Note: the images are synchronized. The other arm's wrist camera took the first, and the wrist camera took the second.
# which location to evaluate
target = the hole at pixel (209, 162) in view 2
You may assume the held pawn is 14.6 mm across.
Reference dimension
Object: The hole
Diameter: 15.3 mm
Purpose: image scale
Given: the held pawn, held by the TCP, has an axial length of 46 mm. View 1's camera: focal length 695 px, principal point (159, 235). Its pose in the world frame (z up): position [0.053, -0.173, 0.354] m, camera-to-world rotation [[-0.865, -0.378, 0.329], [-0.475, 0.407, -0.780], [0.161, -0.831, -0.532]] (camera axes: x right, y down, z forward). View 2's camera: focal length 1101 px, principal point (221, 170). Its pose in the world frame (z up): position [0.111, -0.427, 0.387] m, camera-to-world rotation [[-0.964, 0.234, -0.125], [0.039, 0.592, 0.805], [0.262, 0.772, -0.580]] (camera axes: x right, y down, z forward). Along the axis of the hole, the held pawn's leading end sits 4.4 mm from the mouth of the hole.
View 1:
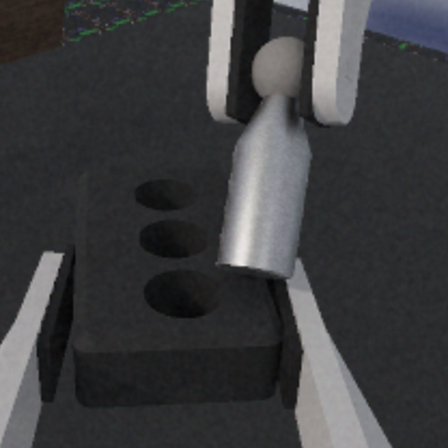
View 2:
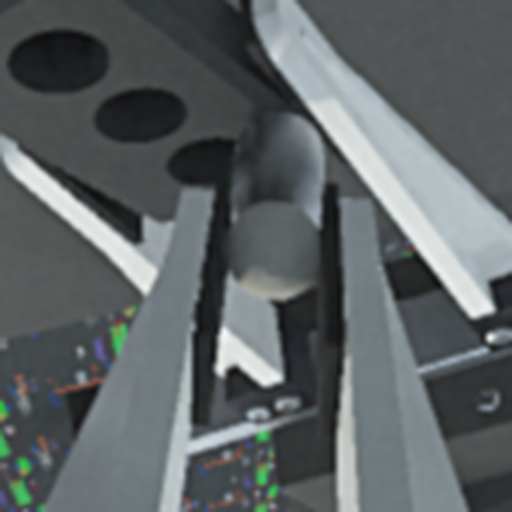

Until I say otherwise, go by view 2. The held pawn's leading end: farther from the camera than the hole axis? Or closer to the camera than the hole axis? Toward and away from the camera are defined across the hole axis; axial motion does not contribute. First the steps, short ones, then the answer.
View 2: leading end at (279, 153), hole at (209, 162)
View 1: leading end at (254, 273), hole at (183, 292)
Let g be the gap along the axis, d the offset away from view 2's camera, and s the offset to the right in view 2
s ≈ 11.9 mm
In view 2 it looks 0.3 mm out along the axis: 0.84 g + 0.54 d - 0.02 s = 0.3
In view 1 it looks 4.3 mm out along the axis: 0.8 g - 0.57 d - 0.21 s = 4.3
Solving: g = 4.4 mm, d = -5.8 mm
Answer: Closer
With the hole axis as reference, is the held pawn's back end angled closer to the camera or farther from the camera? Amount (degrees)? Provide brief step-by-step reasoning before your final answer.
If it were straight, the held pawn would be seen about 57° from end-on
It's seen about 19° from end-on
Its back end leans 57 - 19 = 38° closer to the camera, so its leading end points farther from the camera
Answer: 38° closer
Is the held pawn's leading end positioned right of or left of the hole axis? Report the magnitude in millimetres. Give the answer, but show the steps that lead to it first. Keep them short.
Leading end at (279, 153), hole at (209, 162)
Gap along the axis ≈ 4.4 mm
Pushed straight in, it lands at (274, 131)
Its miss has a component of 69.7 px right
Scale that way ≈ 5.86 px/mm
Offset = 69.7 / 5.86 = 11.9 mm
Answer: 11.9 mm right
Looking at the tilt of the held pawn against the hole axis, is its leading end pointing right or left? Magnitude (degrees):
6° right
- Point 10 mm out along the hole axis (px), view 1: (185, 249)
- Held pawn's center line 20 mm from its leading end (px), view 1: (270, 170)
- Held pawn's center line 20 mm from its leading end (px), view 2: (276, 196)
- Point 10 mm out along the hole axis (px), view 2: (217, 212)
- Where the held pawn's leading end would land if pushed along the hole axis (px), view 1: (252, 292)
